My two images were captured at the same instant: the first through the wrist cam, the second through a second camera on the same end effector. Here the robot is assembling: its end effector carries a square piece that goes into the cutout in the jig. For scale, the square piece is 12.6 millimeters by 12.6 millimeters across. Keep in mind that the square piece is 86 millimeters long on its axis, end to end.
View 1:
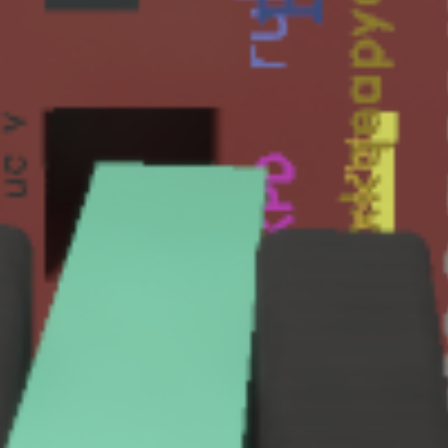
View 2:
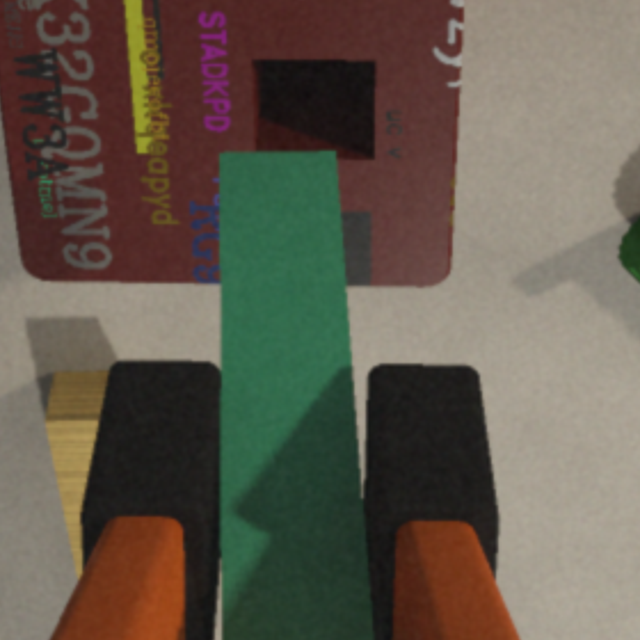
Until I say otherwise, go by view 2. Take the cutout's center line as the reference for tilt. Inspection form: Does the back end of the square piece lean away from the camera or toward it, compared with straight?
The back end leans 2° toward the camera.

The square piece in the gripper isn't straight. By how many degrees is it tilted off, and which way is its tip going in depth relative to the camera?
2°, tip away from the camera

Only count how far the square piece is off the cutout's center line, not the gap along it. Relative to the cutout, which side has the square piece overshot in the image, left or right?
Left

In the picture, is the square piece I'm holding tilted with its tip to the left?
Yes

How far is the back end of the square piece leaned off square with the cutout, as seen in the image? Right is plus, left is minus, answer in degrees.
4°
